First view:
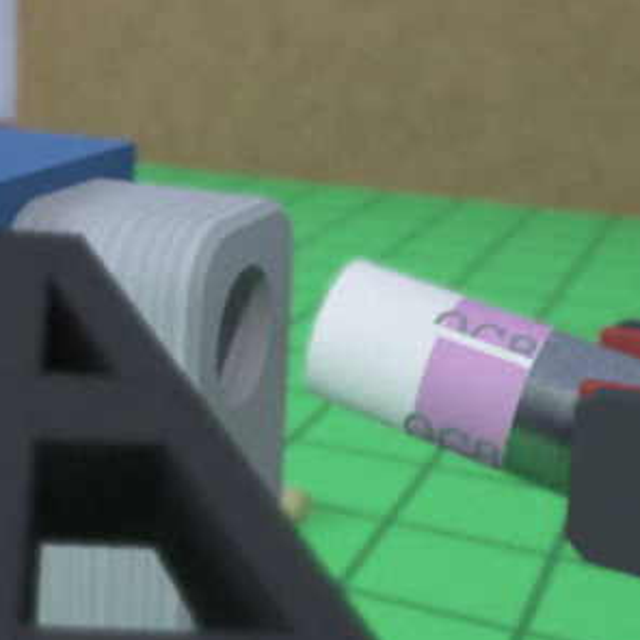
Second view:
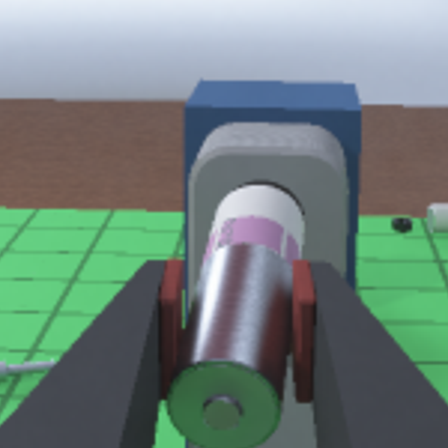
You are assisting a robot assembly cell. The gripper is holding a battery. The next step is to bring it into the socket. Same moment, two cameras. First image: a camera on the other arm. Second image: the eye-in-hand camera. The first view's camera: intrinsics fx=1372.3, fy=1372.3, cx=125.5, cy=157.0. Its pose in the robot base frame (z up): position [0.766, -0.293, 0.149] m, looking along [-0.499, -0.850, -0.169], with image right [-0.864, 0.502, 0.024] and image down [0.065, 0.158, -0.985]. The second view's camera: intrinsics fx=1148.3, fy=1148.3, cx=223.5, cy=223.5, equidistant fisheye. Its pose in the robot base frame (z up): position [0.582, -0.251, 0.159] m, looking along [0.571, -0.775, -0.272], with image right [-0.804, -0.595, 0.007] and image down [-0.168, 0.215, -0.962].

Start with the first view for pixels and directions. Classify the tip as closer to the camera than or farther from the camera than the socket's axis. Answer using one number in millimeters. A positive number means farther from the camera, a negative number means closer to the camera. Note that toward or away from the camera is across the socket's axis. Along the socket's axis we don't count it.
-1
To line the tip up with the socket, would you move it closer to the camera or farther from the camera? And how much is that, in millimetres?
1 mm farther
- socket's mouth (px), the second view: (261, 223)
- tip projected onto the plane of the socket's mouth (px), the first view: (246, 312)
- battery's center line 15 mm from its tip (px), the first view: (479, 382)
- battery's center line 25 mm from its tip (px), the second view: (243, 304)
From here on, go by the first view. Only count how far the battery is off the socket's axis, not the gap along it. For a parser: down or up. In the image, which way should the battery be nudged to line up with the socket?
down
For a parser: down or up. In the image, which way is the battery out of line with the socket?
up
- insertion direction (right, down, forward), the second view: [0.07, -0.27, 0.96]
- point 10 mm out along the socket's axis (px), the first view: (338, 351)
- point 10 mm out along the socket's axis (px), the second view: (259, 240)
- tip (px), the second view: (259, 224)
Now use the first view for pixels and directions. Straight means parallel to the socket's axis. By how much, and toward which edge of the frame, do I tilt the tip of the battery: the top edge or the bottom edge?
11° toward the bottom edge
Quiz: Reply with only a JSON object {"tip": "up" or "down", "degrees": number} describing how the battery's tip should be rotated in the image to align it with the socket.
{"tip": "down", "degrees": 11}
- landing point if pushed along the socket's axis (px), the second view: (262, 209)
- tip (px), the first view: (334, 327)
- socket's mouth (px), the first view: (245, 335)
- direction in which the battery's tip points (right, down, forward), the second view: [0.12, -0.45, 0.89]
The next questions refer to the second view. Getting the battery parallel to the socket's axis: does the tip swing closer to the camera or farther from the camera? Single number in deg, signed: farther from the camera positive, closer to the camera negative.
11
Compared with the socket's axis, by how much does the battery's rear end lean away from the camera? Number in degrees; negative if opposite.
11
